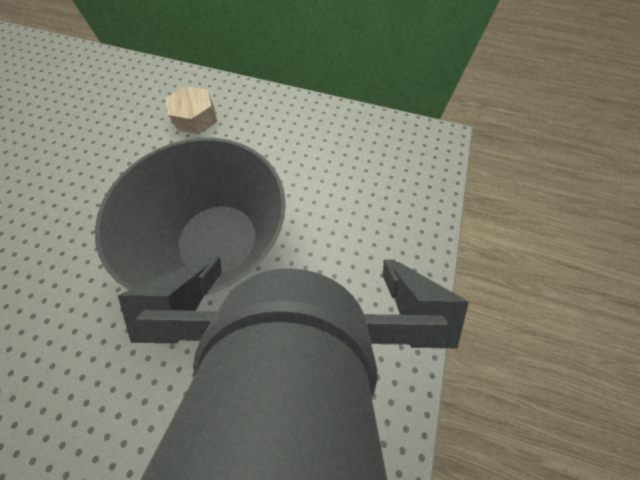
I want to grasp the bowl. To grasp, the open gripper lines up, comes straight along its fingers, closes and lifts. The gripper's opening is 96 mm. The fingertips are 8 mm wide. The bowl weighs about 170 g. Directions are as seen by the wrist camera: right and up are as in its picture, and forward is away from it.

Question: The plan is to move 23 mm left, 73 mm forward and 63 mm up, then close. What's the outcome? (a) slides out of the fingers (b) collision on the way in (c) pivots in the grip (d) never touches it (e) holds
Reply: a

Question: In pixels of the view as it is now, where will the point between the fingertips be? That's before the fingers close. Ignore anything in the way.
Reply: (280, 184)

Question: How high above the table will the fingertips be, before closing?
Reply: 69 mm

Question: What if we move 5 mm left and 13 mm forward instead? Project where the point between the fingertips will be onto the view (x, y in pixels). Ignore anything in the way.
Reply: (295, 264)

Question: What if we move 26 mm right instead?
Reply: (346, 266)

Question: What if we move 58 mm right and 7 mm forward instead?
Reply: (395, 265)

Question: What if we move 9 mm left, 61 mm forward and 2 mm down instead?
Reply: (296, 261)
